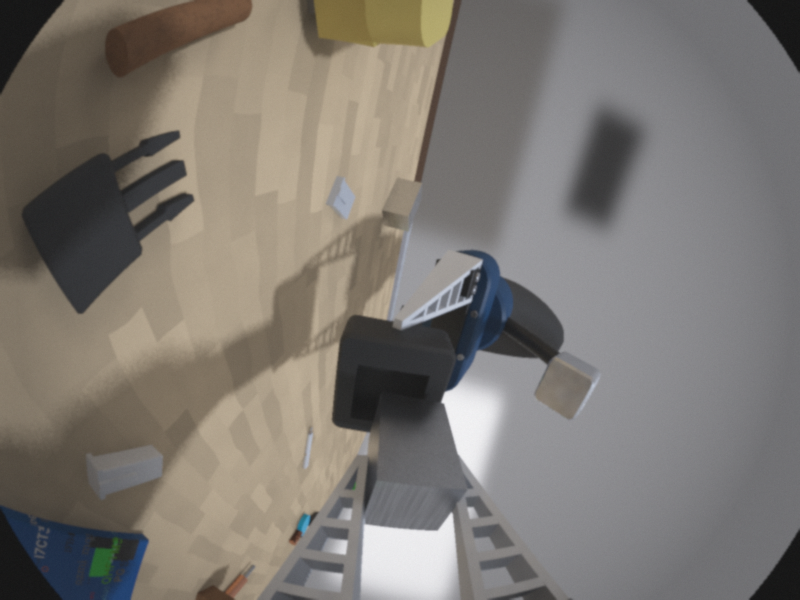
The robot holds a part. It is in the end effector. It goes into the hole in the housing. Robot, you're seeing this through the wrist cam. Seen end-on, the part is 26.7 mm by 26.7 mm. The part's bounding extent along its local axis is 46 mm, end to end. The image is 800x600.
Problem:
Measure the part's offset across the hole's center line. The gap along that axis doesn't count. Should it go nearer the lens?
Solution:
Yes
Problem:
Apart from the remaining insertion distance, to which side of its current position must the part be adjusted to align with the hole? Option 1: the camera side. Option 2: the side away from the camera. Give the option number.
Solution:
1
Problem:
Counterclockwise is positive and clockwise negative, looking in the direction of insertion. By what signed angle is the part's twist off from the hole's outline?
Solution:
-3°
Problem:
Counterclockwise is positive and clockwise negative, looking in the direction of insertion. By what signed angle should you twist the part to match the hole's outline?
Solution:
+3°
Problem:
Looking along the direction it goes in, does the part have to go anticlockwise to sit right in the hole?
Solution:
Yes
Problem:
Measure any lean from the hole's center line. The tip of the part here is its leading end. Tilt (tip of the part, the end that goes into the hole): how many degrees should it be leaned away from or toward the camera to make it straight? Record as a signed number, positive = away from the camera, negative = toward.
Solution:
-4°
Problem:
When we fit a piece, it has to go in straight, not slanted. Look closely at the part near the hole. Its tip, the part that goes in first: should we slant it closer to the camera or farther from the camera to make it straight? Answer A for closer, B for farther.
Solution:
A
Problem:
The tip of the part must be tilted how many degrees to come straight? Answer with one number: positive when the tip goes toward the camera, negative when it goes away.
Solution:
+4°
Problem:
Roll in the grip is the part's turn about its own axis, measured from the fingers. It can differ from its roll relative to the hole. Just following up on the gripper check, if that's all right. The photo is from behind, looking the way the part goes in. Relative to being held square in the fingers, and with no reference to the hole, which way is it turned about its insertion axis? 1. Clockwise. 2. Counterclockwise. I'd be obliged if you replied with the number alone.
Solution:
1
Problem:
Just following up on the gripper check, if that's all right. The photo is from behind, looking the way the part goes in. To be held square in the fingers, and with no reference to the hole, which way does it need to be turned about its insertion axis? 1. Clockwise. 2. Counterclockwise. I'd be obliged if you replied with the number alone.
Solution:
2
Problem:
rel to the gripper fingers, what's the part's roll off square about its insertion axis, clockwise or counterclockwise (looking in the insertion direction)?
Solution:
clockwise
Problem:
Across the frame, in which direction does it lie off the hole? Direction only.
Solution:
right
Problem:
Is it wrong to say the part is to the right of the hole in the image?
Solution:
No
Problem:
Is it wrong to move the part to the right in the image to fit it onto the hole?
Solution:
Yes
